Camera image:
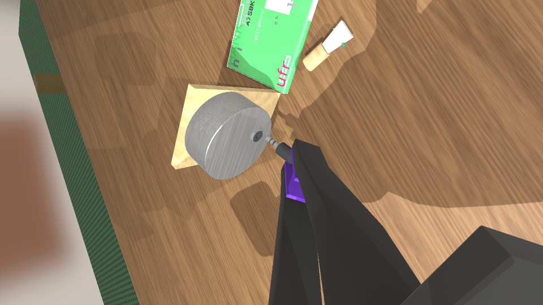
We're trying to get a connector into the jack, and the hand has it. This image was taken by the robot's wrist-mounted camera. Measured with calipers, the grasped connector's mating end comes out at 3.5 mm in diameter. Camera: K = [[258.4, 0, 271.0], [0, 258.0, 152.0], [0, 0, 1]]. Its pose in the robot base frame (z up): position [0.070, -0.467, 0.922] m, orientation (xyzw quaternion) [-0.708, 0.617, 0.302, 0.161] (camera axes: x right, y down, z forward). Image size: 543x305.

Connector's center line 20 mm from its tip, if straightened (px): [287, 152]
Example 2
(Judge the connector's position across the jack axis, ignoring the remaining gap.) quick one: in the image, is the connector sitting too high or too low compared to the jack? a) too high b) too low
a
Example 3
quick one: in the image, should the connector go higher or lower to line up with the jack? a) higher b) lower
b
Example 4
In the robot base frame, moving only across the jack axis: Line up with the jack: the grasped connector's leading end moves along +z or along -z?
+z
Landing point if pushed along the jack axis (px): [263, 135]
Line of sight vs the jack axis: 57.6°
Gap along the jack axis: 3.1 mm
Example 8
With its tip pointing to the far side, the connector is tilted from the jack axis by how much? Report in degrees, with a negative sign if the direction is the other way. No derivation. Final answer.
+2.0
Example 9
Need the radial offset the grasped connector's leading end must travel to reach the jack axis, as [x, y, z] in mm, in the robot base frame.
[-0.2, 0.1, 6.4]
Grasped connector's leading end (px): [266, 137]
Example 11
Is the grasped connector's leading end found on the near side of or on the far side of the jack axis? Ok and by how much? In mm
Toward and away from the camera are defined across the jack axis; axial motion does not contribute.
Far side, 5.5 mm
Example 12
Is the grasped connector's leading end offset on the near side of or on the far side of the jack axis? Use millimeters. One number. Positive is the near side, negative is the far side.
-5.5
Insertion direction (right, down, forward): [-0.70, -0.54, 0.47]
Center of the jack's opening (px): [257, 136]
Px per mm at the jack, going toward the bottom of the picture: 1.4
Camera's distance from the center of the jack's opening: 18.3 cm
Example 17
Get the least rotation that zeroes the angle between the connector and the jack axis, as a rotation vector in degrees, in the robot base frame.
[2, -1, 0]
